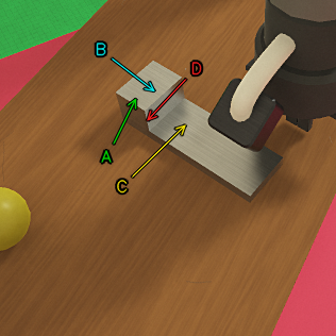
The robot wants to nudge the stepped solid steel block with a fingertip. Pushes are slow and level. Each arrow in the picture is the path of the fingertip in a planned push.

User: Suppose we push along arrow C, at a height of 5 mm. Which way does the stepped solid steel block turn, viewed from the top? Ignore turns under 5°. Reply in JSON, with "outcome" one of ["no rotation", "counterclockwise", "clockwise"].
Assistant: {"outcome": "no rotation"}
